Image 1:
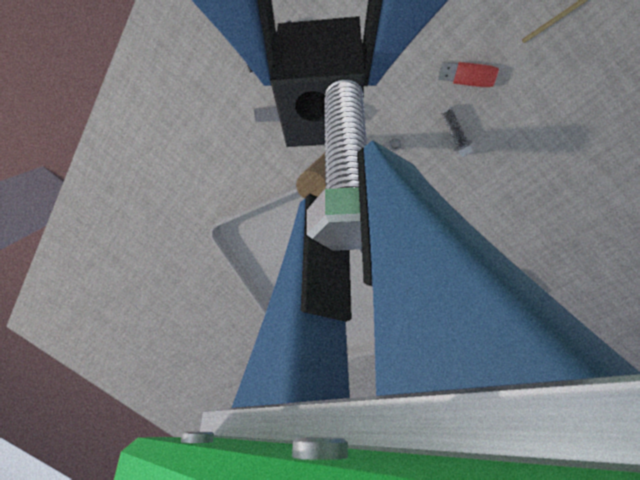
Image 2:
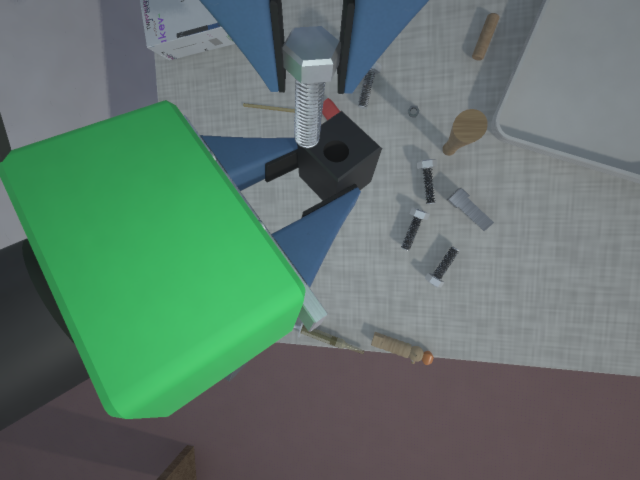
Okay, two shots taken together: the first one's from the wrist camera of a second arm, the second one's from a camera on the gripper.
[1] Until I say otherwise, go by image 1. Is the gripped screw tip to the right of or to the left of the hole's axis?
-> Right

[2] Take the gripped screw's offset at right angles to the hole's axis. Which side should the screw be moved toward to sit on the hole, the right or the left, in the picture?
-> left

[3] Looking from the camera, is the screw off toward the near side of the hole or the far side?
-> Near side

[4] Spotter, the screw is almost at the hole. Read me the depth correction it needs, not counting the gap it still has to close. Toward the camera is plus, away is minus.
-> -8.7 mm

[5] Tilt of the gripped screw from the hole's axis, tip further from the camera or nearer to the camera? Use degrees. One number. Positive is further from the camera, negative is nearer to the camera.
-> -4

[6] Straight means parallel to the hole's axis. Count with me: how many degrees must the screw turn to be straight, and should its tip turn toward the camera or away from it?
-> 4 degrees, away from the camera.

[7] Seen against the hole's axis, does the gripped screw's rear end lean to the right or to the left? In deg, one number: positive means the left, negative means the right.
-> -1
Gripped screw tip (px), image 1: [343, 94]
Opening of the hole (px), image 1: [313, 106]
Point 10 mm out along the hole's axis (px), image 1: [312, 131]
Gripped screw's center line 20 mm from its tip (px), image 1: [346, 156]
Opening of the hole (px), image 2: [336, 151]
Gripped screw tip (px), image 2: [306, 138]
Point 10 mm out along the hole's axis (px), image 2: [338, 135]
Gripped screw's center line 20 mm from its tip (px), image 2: [309, 99]
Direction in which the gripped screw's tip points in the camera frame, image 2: [-0.08, 0.40, 0.92]
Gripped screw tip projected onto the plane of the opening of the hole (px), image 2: [306, 147]
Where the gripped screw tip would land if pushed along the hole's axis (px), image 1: [343, 79]
